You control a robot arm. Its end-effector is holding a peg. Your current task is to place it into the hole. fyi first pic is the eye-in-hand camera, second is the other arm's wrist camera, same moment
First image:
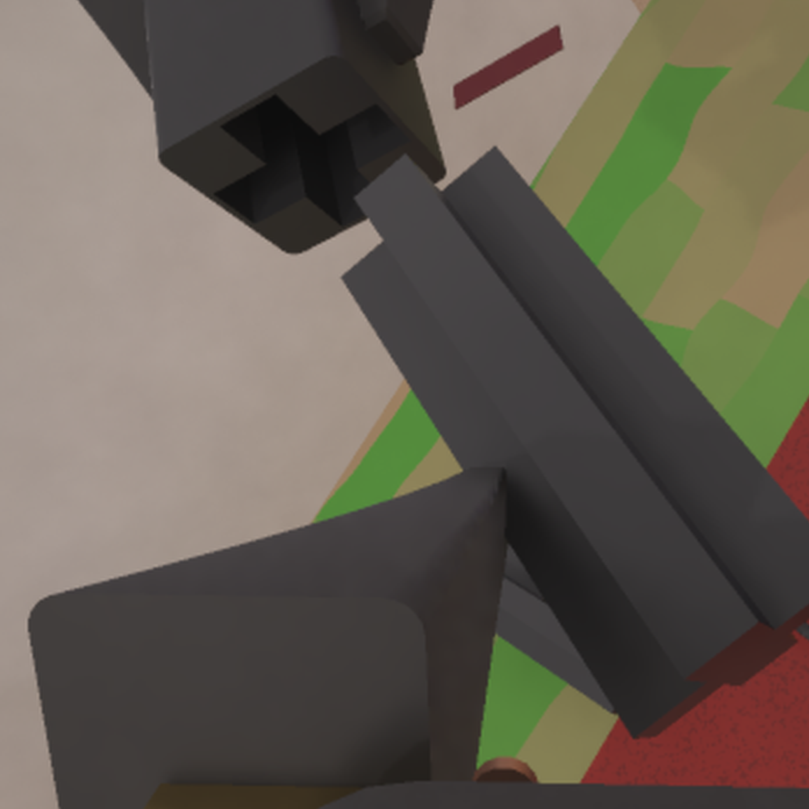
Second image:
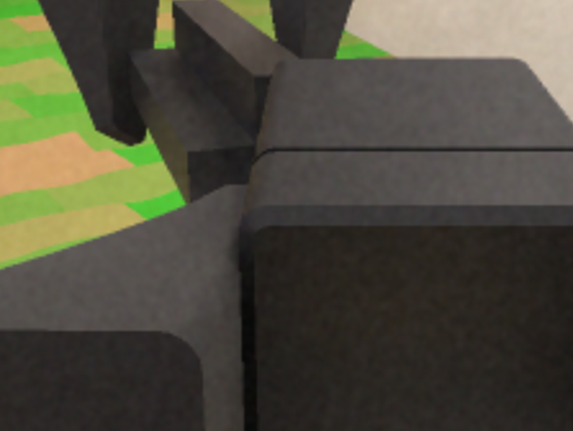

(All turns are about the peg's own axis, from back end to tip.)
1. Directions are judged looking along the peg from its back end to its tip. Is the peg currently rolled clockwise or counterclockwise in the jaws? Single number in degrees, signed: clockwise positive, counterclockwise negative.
-24
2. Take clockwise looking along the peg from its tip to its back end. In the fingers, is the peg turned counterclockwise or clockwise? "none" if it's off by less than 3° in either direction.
clockwise
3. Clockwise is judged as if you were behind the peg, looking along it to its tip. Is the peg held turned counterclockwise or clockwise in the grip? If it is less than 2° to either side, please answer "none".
counterclockwise
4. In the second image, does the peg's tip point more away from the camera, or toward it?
toward
